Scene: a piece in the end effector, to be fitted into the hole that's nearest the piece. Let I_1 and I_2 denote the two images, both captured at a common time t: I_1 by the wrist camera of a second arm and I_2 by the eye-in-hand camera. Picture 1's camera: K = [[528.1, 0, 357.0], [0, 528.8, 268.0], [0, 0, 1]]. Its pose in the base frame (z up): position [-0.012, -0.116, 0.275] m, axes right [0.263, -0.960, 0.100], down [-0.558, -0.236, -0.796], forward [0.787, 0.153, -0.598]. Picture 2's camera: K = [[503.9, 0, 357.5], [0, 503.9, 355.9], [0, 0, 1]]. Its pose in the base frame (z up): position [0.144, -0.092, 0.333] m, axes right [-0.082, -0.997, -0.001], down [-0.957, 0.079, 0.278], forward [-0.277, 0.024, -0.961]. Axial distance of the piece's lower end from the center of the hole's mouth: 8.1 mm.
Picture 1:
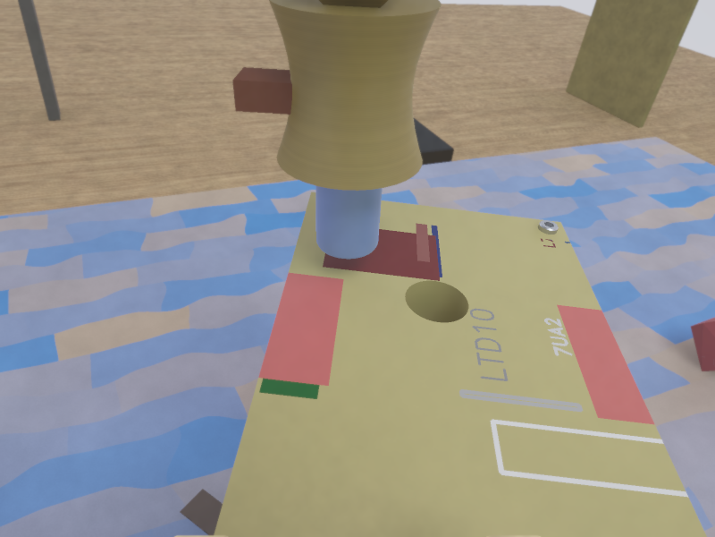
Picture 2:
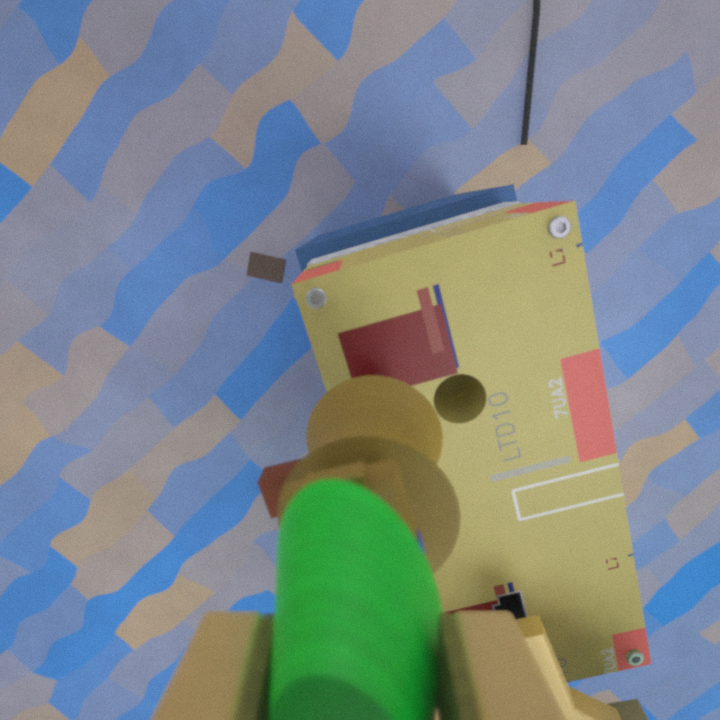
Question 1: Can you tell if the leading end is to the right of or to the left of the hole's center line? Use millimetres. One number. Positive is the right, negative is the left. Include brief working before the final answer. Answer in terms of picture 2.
Leading end at (376,404), hole at (460,399)
Gap along the axis ≈ 8.1 mm
Pushed straight in, it lands at (375,393)
Its miss has a component of 78.6 px to the left
Scale that way ≈ 3.43 px/mm
Offset = 78.6 / 3.43 = 22.9 mm
So: -22.9
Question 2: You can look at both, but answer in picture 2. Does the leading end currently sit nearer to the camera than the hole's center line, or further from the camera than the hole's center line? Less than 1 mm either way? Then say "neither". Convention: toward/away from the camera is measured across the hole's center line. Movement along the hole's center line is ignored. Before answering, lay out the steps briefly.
Picture 2: leading end at (376,404), hole at (460,399)
Picture 1: leading end at (347,242), hole at (436,300)
Let g be the gap along the axis, d the offset away from picture 2's camera, and s the offset to the right in picture 2
s ≈ -22.9 mm
In picture 2 it looks -9.1 mm out along the axis: 0.4 g + 0.9 d + 0.17 s = -9.1
In picture 1 it looks 8.5 mm out along the axis: 0.78 g - 0.6 d + 0.15 s = 8.5
Solving: g = 8.1 mm, d = -9.4 mm
So: Nearer
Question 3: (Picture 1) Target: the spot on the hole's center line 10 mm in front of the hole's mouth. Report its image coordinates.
(445,267)
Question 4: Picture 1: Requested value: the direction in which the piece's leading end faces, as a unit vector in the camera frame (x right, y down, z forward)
[-0.04, 0.81, 0.59]
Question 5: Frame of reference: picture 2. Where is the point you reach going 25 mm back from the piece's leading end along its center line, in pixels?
(373,444)
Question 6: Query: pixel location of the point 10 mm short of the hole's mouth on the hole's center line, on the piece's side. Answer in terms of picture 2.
(467,412)
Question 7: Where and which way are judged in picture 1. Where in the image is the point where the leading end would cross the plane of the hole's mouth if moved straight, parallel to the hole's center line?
(344,268)
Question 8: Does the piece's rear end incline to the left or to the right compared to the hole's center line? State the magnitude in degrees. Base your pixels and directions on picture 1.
Left, 4°
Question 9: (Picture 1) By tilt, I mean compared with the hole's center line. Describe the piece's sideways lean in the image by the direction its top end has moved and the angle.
Left, 4°
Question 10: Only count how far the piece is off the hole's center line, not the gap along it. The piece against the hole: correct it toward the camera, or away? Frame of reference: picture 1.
toward the camera
